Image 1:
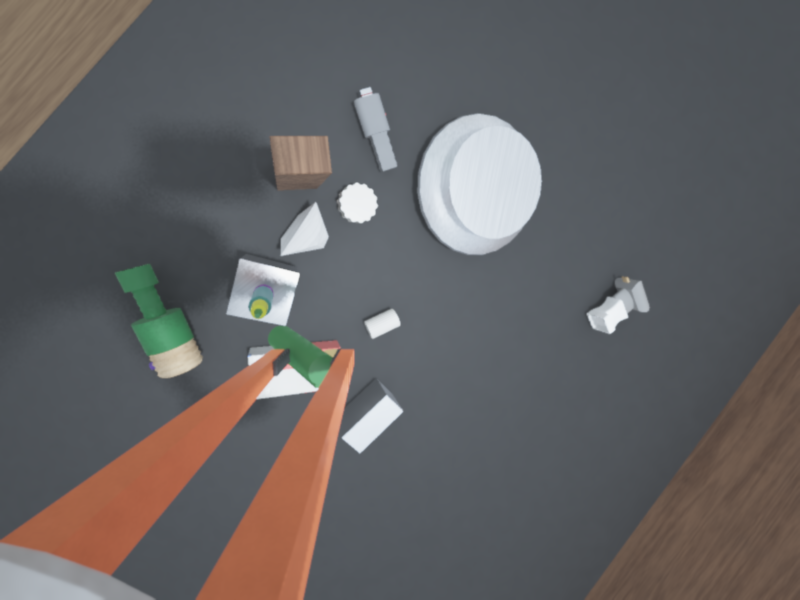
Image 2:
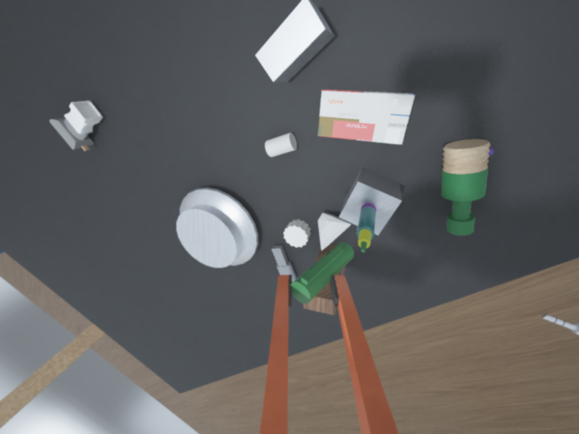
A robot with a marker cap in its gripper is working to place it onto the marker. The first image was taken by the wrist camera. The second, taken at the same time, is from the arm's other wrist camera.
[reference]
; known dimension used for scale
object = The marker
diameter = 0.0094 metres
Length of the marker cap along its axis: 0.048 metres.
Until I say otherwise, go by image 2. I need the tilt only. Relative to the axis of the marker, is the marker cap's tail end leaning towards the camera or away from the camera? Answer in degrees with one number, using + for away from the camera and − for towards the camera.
-2
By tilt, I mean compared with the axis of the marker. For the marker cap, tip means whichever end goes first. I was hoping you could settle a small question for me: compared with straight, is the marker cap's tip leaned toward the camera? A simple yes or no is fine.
No
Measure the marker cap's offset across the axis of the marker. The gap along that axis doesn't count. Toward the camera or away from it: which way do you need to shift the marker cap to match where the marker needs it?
Away
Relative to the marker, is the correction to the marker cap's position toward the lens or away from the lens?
Away from the lens
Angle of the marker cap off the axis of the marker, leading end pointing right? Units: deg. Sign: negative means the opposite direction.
21
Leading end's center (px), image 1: (280, 336)
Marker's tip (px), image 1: (257, 316)
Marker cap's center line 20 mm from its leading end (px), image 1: (295, 348)
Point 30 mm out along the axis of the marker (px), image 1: (252, 332)
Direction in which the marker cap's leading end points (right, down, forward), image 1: [-0.64, -0.20, 0.74]
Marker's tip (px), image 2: (363, 250)
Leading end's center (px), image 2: (345, 251)
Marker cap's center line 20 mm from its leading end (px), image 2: (328, 266)
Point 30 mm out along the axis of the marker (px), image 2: (359, 279)
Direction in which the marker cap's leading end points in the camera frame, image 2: [0.64, -0.35, 0.68]
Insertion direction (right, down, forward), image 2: [0.33, -0.47, 0.82]
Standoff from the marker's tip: 15.8 mm
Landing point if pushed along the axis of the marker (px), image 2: (348, 238)
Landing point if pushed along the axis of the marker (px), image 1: (280, 328)
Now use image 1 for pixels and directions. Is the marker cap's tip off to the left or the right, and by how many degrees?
The left, 21°
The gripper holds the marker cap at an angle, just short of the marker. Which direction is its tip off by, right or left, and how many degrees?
Left, 21 degrees
